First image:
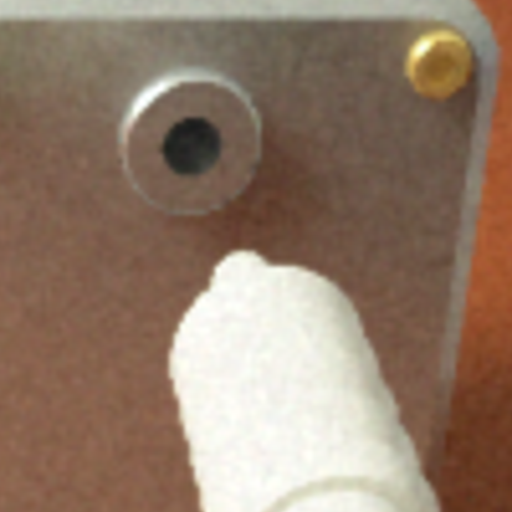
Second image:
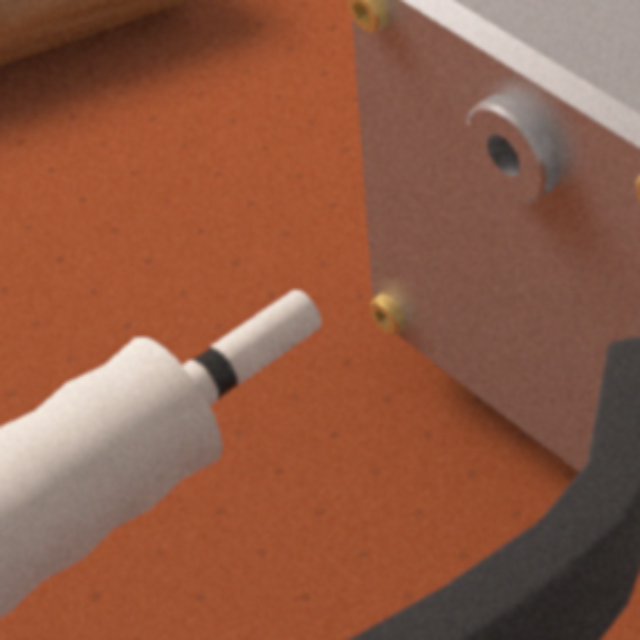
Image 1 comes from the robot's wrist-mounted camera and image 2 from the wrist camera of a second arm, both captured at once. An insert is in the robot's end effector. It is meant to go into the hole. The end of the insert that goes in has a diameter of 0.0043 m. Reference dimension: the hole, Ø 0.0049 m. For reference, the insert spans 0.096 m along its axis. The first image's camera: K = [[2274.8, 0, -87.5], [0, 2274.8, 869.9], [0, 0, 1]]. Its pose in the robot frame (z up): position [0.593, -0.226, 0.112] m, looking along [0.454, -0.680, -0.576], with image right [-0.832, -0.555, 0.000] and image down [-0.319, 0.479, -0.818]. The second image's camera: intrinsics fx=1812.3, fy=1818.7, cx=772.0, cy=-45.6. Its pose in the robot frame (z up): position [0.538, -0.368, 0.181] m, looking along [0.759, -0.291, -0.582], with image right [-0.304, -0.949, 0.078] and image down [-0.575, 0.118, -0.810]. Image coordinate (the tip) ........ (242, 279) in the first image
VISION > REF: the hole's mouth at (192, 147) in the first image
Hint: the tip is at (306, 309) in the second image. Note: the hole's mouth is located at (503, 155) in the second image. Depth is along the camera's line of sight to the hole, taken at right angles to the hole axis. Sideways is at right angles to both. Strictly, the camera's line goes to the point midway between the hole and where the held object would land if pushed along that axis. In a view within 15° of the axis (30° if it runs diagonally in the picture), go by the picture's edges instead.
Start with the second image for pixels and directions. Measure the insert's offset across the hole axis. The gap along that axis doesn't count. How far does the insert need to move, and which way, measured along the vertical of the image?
1.5 mm toward the top

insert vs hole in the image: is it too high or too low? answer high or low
low

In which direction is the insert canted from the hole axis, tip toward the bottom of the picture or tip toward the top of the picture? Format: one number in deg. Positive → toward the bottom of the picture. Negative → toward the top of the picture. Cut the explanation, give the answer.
0

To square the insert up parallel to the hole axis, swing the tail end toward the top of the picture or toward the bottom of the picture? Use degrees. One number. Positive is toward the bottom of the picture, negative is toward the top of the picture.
0

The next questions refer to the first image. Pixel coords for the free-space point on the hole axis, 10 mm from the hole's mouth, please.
(205, 187)

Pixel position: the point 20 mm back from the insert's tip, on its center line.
(278, 391)

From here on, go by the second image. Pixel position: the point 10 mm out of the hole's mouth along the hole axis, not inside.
(431, 204)

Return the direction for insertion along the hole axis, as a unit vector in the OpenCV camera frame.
[0.62, -0.42, 0.66]

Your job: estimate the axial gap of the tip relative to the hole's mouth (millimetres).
26.7

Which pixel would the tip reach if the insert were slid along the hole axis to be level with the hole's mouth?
(510, 168)

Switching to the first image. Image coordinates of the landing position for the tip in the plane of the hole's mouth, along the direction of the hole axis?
(203, 161)

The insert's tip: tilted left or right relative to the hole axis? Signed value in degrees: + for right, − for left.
0
